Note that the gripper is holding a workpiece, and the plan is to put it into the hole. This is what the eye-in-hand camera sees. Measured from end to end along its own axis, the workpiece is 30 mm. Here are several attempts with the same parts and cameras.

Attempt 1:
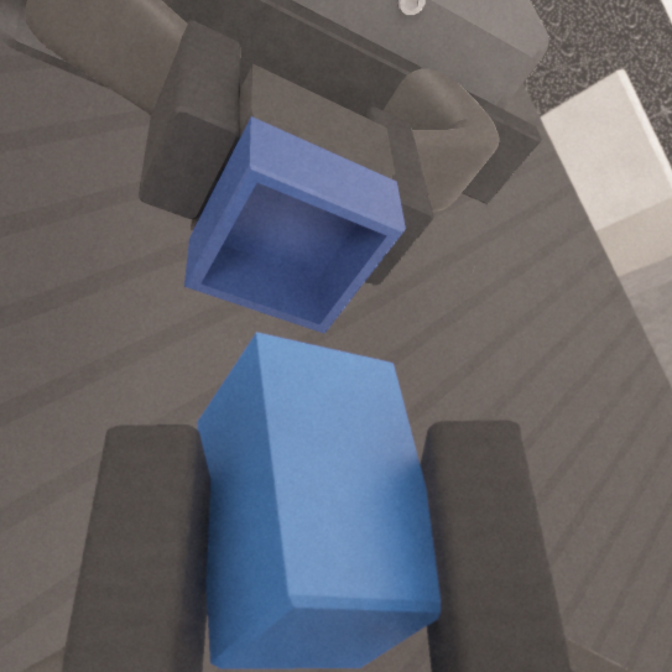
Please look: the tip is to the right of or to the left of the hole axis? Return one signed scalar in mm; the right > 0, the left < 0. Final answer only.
-0.3

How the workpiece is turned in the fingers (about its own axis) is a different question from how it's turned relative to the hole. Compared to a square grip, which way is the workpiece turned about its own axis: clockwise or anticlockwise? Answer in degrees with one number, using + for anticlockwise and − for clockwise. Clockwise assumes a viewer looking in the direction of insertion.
-28

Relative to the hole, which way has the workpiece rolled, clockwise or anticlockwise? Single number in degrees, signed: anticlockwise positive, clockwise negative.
0
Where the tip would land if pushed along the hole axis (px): (289, 264)

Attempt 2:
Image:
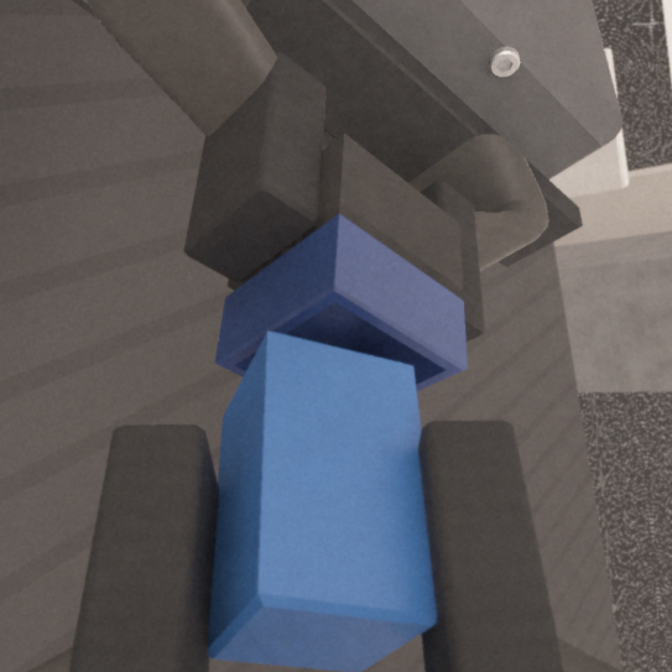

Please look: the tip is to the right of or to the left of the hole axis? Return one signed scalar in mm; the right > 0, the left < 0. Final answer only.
-2.9

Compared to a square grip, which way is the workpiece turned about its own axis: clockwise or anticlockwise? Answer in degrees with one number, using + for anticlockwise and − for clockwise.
-22

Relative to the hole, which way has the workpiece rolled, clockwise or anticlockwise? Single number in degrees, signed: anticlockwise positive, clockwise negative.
20
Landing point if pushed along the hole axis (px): (316, 351)

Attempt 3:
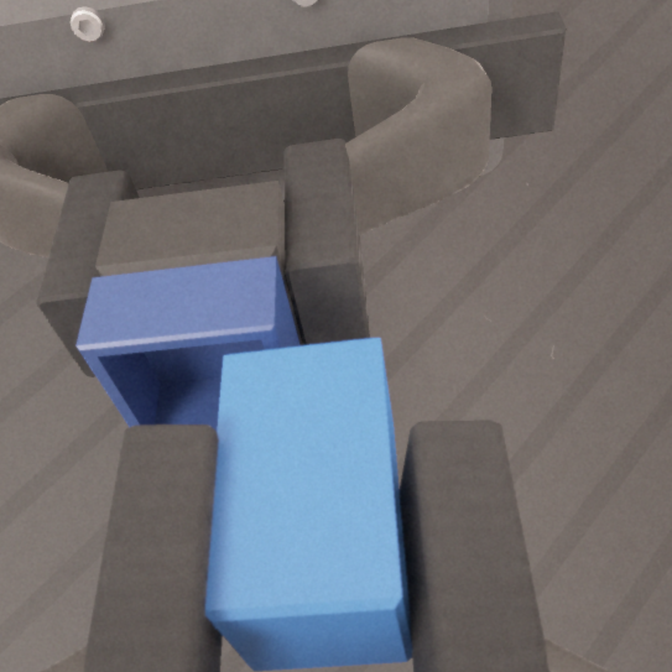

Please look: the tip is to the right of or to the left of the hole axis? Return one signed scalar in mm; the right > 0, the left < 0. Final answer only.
13.5

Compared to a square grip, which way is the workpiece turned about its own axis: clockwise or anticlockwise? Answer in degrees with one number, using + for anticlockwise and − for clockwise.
9

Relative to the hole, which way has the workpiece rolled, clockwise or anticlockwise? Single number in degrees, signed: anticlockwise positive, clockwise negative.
1
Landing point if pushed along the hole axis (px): (314, 379)

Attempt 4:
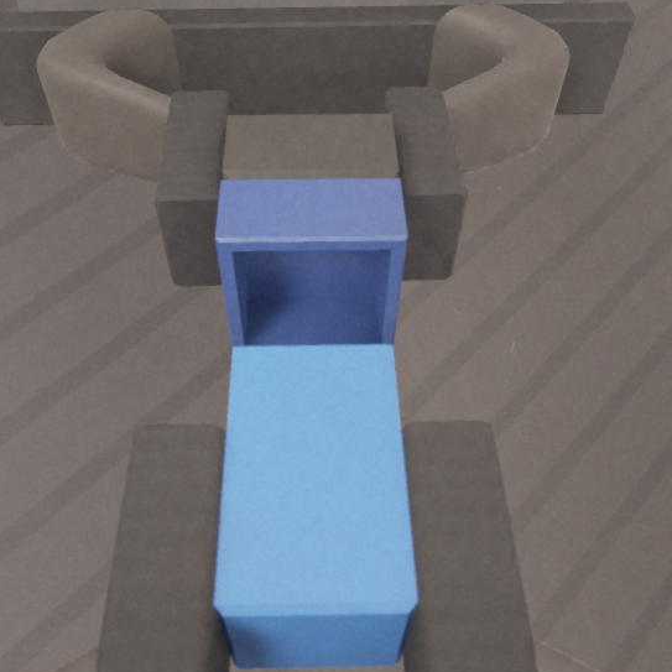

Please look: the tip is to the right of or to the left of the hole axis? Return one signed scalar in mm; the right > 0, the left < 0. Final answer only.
0.0

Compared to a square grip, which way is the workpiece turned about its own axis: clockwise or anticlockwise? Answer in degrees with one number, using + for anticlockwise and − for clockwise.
0

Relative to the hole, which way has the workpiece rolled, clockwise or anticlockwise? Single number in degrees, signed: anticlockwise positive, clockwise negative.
0
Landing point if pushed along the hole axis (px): (312, 304)

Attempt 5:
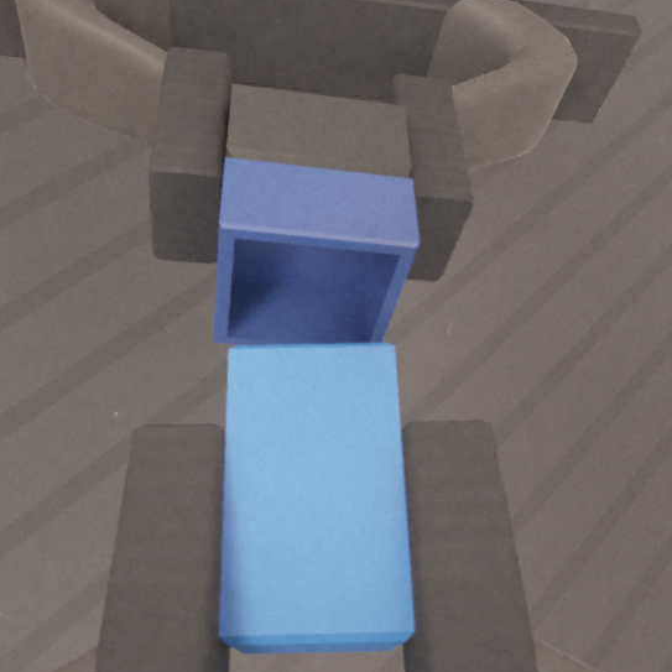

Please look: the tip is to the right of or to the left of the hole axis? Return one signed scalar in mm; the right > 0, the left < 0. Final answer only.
0.6

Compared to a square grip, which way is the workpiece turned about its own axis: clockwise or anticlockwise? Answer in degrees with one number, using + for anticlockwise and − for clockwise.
0

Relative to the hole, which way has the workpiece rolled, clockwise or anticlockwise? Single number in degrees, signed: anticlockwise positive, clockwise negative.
8
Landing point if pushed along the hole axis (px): (312, 299)

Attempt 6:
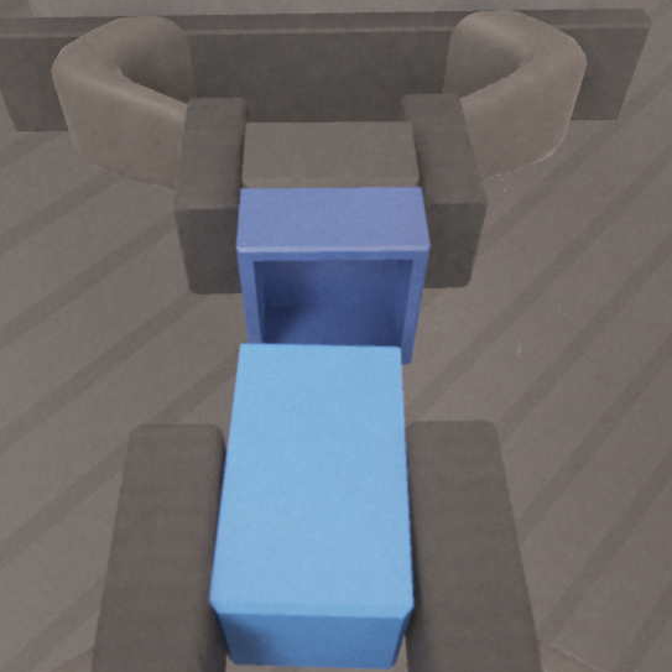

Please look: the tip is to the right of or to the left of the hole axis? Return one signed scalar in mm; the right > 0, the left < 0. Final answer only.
-1.7

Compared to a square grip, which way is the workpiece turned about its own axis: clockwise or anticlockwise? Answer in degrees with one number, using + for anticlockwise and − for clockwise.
0

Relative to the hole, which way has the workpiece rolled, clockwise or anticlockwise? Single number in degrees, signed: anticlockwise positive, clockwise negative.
0
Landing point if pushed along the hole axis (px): (319, 311)

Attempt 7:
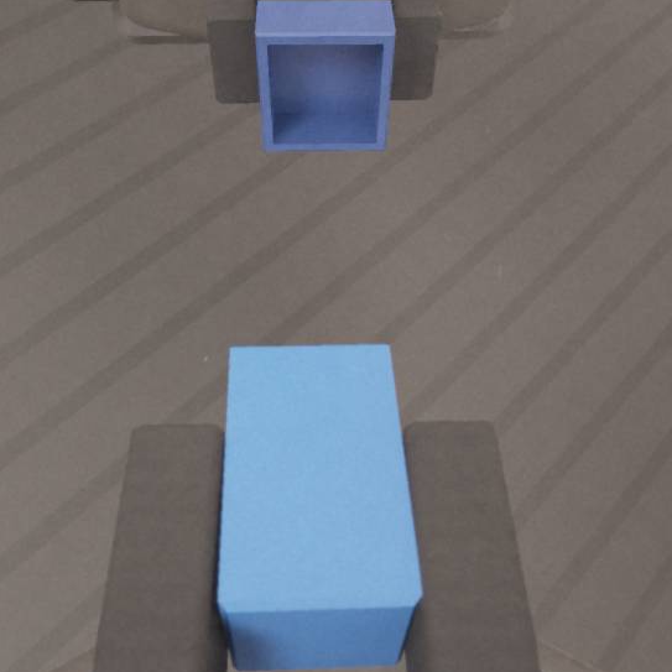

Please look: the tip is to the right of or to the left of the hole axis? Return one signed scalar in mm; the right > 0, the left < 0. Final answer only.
-3.1

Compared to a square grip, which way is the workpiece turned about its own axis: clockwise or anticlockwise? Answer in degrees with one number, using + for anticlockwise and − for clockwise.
-1

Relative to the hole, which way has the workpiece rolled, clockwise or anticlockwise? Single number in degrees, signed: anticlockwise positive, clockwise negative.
-1
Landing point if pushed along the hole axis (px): (306, 90)

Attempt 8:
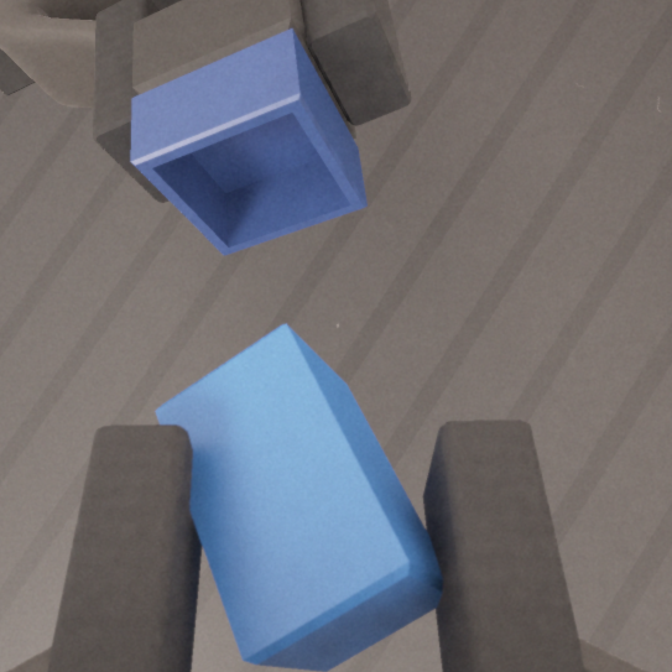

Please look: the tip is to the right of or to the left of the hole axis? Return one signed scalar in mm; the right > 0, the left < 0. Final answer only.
-2.0

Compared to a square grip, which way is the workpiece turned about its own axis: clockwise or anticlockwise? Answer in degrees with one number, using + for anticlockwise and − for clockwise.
26

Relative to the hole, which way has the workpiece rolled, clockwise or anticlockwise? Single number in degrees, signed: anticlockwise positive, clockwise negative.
0
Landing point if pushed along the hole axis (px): (243, 207)
